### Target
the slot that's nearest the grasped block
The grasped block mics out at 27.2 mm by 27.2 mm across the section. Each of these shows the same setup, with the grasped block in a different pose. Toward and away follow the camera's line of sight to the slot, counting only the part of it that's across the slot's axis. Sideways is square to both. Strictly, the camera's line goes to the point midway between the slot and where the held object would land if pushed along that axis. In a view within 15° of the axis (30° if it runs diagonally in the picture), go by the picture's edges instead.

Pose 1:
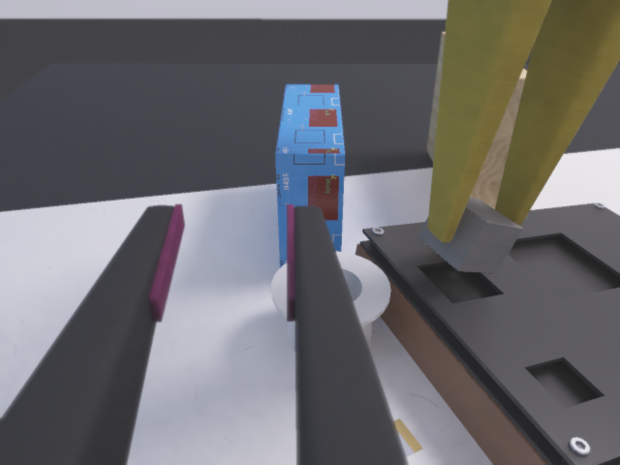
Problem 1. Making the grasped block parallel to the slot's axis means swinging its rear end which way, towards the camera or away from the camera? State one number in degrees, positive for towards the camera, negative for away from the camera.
13
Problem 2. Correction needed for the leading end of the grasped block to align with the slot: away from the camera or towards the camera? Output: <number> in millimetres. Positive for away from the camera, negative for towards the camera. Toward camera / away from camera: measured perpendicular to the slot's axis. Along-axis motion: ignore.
-4.6
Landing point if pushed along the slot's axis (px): (451, 271)
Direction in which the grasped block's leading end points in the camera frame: [-0.38, 0.86, 0.35]

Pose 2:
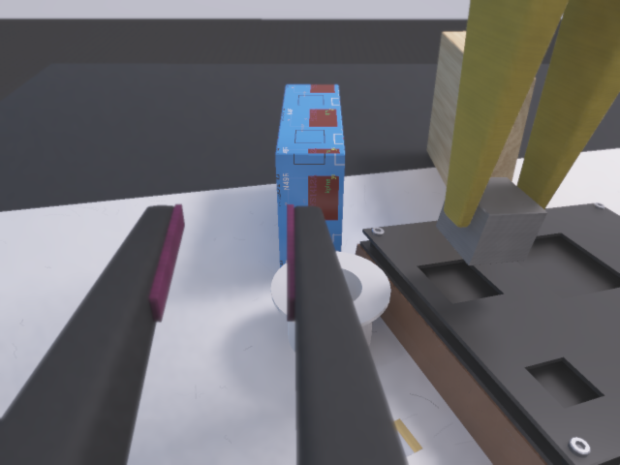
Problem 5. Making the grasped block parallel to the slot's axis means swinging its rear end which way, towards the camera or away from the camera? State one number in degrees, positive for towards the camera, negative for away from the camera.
-3
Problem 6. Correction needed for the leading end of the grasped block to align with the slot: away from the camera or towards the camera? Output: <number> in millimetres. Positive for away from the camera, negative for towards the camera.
4.4
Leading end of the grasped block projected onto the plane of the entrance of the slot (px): (464, 286)
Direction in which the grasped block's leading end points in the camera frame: [-0.15, 0.82, 0.55]

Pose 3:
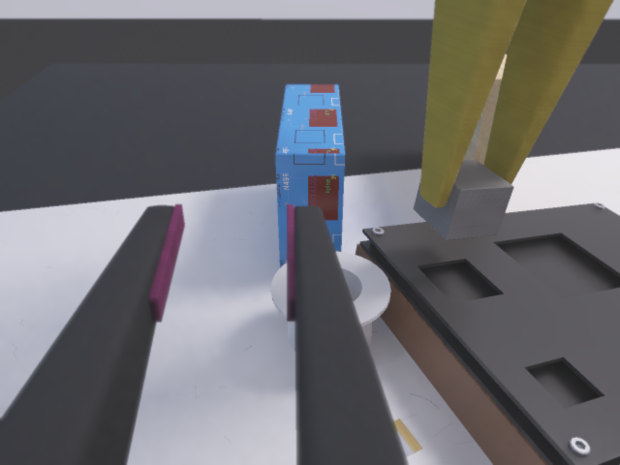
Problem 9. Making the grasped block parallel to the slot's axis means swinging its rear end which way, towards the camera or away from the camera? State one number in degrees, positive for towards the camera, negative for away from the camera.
0
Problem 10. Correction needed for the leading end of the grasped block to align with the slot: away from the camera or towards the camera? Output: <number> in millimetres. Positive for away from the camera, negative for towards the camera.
-10.0
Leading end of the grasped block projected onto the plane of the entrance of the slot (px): (442, 262)
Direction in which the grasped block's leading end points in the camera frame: [-0.13, 0.86, 0.50]

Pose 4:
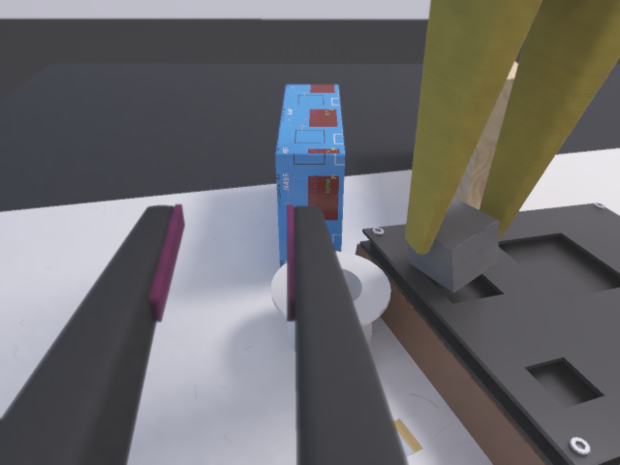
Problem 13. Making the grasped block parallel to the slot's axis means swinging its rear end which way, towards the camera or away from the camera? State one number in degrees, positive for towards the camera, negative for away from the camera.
-13
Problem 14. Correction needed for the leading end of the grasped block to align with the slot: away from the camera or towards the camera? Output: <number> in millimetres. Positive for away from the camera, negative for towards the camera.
-2.9
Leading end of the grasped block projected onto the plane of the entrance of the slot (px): (450, 273)
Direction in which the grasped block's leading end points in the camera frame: [0.18, 0.79, 0.59]

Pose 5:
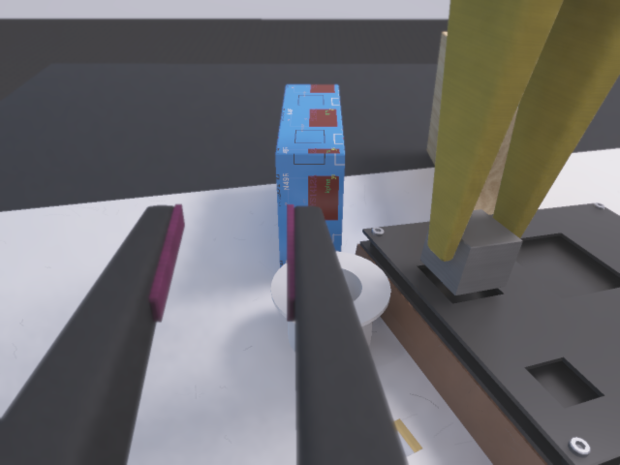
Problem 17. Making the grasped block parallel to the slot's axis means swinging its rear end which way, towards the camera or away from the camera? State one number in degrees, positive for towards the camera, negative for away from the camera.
0
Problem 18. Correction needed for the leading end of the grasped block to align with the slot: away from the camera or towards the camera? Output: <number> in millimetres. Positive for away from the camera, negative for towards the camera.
0.0
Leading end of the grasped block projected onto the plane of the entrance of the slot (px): (459, 279)
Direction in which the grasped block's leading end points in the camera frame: [-0.13, 0.86, 0.50]

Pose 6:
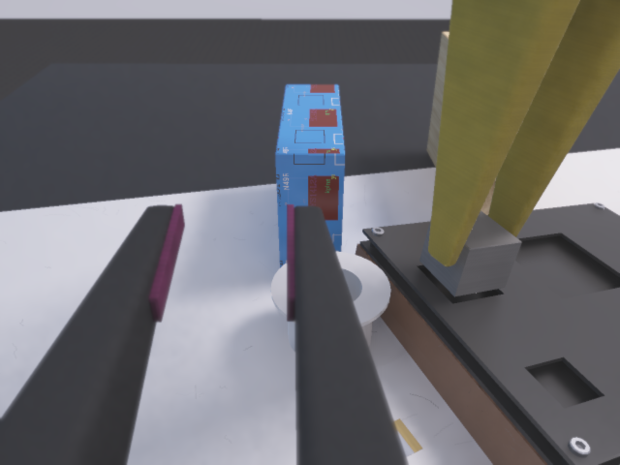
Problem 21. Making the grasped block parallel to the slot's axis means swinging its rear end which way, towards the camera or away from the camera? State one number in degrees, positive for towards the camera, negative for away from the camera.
0
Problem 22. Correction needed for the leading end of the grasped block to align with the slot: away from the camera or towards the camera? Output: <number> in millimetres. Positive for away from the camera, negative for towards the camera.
-0.3
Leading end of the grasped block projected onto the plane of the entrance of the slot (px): (459, 279)
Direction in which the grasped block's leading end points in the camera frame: [-0.12, 0.86, 0.50]

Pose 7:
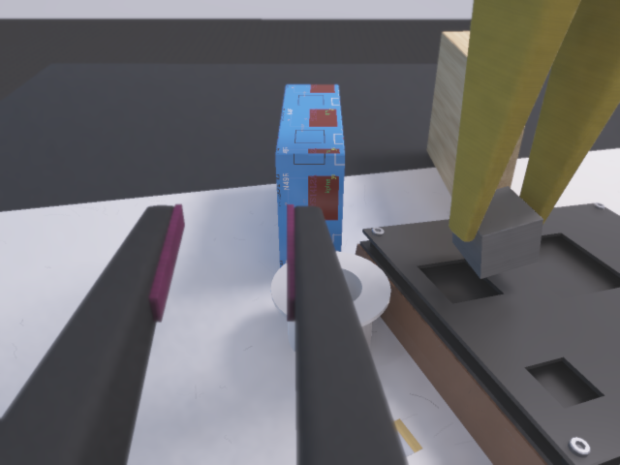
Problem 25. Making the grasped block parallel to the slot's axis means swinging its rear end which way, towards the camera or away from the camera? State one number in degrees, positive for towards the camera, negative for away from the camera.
-14
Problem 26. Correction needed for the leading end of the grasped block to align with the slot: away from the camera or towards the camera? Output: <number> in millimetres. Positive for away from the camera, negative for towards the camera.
-14.4
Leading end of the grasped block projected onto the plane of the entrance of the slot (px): (486, 271)
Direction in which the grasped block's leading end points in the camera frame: [0.16, 0.78, 0.60]

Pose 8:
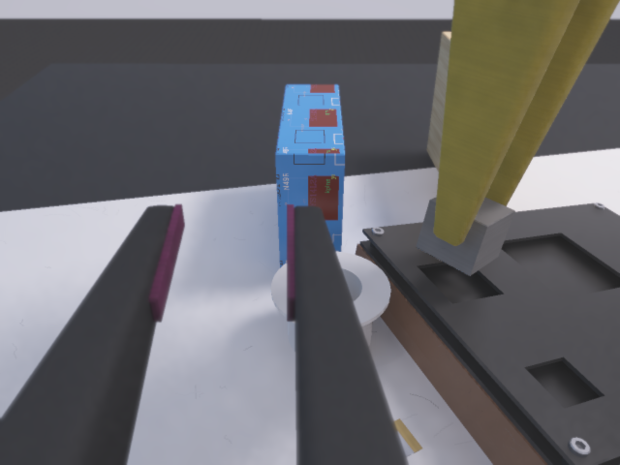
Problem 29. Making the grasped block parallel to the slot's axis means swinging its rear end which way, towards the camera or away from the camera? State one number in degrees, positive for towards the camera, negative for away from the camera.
3
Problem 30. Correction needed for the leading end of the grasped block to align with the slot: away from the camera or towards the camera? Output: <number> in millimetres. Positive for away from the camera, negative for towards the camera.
-4.2
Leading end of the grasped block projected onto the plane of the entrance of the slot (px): (451, 271)
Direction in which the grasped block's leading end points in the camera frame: [-0.16, 0.87, 0.47]
